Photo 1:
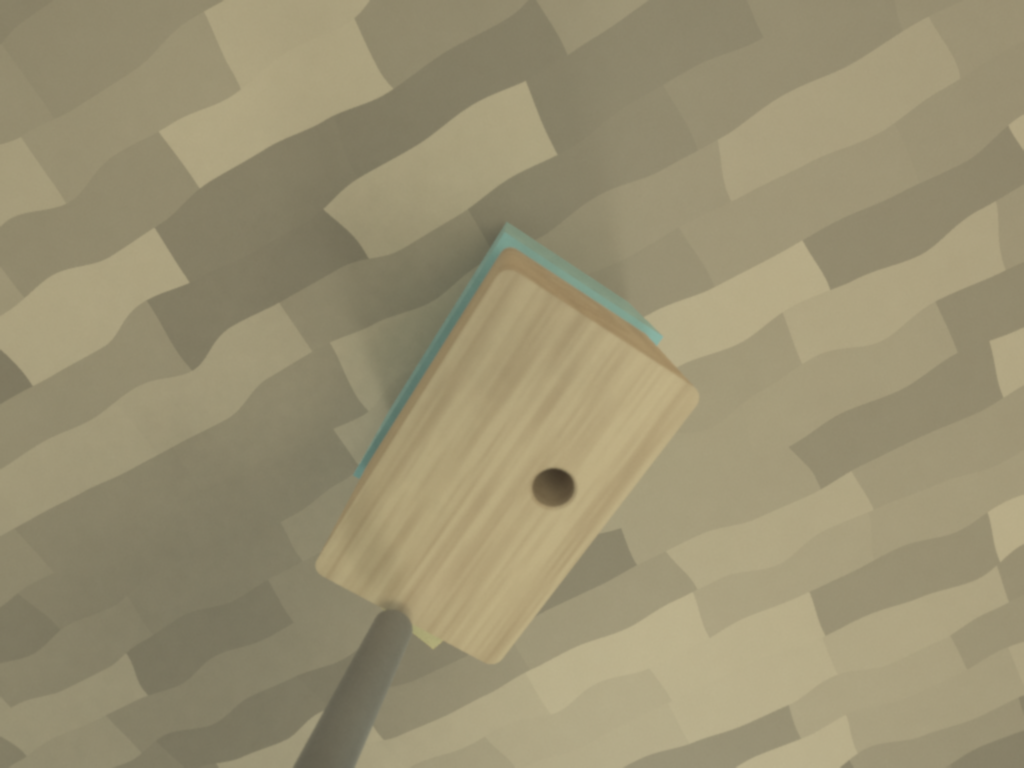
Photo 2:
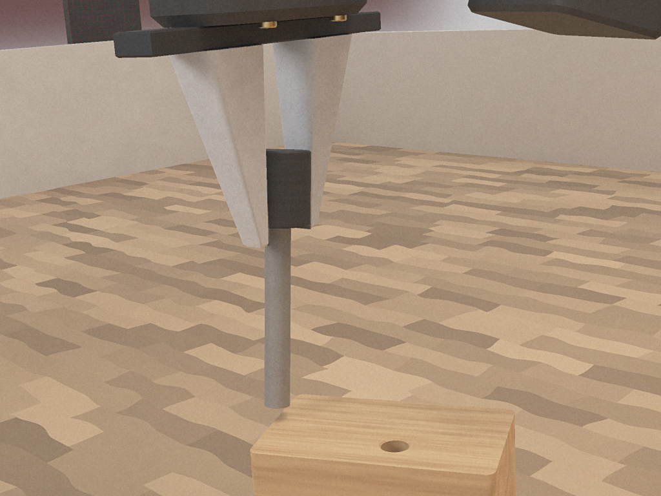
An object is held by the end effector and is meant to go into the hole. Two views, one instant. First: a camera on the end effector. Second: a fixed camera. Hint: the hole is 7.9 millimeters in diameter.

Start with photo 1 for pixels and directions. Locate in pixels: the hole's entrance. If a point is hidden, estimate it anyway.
[553, 488]

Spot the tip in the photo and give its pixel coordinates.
[392, 627]

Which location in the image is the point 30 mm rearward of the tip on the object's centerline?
[335, 745]

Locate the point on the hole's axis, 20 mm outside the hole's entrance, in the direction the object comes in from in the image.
[561, 546]

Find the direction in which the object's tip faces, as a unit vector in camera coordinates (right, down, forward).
[0.10, -0.19, 0.98]

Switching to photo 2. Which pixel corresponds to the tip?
[277, 404]

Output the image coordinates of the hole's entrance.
[394, 445]

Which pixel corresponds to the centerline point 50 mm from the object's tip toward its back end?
[277, 238]

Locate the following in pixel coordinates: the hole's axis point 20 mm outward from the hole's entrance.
[391, 377]

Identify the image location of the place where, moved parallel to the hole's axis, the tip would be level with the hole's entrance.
[278, 418]

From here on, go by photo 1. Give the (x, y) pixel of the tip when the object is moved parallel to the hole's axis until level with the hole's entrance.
[396, 613]

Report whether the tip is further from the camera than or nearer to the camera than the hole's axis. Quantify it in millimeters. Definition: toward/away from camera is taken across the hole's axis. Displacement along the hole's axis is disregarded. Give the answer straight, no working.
Further, 30.0 mm

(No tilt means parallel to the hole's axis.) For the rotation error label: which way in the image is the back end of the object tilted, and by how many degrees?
Left, 6°

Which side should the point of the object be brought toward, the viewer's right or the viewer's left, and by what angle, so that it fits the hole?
The viewer's left, 6°

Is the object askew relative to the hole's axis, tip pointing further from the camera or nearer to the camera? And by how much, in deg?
Further, 5°
